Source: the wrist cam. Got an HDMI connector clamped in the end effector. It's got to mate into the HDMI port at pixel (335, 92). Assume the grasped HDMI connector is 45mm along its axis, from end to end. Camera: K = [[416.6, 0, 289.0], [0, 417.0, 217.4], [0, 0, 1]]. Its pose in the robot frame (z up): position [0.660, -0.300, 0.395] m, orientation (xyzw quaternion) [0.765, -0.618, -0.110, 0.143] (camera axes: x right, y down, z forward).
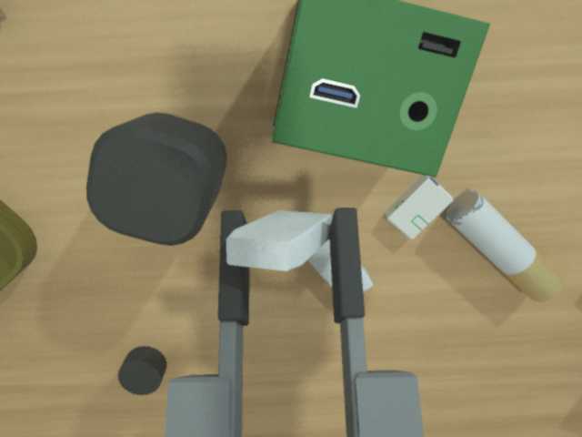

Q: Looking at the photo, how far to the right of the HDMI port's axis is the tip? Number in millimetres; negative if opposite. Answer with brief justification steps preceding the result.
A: Tip at (311, 219), HDMI port at (335, 92)
Gap along the axis ≈ 12.7 mm
Pushed straight in, it lands at (309, 206)
Its miss has a component of 23.1 px left
Scale that way ≈ 2.94 px/mm
Offset = 23.1 / 2.94 = 7.9 mm
Answer: -7.9

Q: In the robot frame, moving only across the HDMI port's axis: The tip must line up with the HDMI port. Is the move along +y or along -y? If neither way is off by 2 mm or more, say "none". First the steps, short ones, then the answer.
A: Move right ≈ 7.9 mm, along [0.21, -0.98, 0.00]
Move toward the bottom of the picture ≈ -38.9 mm, along [-0.98, -0.21, 0.00]
y: 7.9 × -0.98 + -38.9 × -0.21 = 0.4 mm
Answer: none

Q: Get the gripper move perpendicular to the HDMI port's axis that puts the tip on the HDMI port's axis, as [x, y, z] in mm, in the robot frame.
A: [39.6, 0.6, 0.0]

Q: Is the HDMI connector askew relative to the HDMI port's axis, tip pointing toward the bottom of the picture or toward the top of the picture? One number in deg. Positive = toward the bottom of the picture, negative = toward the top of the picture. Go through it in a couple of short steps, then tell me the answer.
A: Tip at (311, 219)
30 mm back along its center line: (280, 239)
If it were straight, that would be at (318, 260)
The difference has a component of 17.8 px toward the top of the picture
At about 3.49 px/mm, that's 17.8 / 3.49 = 5.1 mm
Its tail end leans asin(5.1 / 30) = 10° that way, so its tip points toward the bottom of the picture
Answer: 10

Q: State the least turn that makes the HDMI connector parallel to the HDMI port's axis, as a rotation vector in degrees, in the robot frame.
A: [21, -6, 0]

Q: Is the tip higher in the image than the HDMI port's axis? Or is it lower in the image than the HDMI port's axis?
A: lower

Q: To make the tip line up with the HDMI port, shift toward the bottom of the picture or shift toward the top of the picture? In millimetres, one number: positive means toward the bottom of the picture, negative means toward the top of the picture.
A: -38.9

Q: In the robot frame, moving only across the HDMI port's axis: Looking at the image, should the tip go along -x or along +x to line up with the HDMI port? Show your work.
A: Move right ≈ 7.9 mm, along [0.21, -0.98, 0.00]
Move toward the bottom of the picture ≈ -38.9 mm, along [-0.98, -0.21, 0.00]
x: 7.9 × 0.21 + -38.9 × -0.98 = 39.8 mm
Answer: +x

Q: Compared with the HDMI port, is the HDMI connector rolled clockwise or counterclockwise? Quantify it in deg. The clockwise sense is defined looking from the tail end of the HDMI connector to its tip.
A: 14 deg counterclockwise

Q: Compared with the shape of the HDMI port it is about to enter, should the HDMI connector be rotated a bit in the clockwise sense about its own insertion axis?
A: Yes
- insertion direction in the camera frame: [-0.01, -0.35, 0.94]
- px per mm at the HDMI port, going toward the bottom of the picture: 3.2
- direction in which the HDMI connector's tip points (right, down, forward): [0.32, -0.17, 0.93]
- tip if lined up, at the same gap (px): (340, 95)
